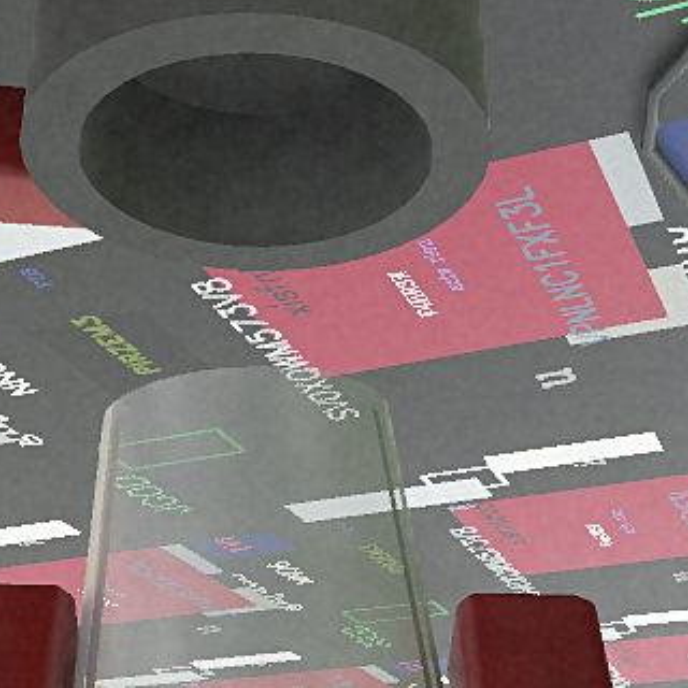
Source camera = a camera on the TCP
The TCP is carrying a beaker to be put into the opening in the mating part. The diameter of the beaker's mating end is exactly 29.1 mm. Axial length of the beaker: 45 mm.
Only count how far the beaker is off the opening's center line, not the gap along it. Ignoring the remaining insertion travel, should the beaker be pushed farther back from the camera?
No.
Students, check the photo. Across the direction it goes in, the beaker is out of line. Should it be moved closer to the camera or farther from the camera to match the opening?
Closer
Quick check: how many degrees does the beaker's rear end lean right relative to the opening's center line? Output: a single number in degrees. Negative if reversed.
4
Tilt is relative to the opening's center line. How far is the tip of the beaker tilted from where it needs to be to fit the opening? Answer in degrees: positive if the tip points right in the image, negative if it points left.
-4°
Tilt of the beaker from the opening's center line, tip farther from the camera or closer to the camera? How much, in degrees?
closer, 3°
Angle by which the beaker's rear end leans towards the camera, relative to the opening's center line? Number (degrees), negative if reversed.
-3
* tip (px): (246, 419)
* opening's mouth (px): (255, 160)
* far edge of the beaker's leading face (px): (245, 463)
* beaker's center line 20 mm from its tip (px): (254, 620)
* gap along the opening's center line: 21.7 mm
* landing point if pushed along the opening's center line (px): (250, 234)
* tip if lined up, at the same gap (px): (250, 356)
